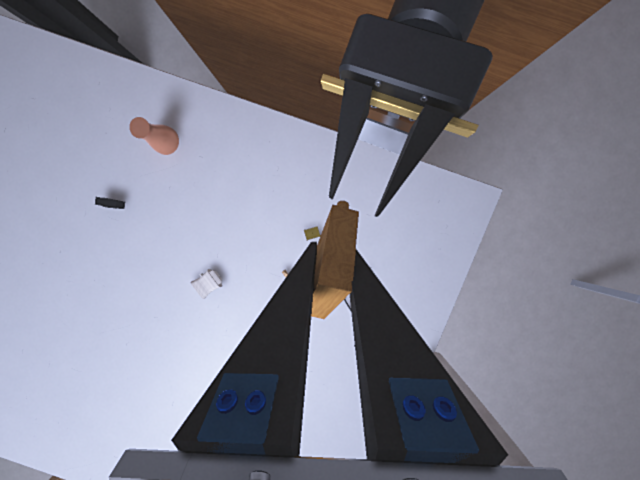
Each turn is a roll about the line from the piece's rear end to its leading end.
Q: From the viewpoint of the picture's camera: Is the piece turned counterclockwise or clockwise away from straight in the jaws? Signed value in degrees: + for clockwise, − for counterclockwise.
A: 14
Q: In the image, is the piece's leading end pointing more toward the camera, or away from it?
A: away
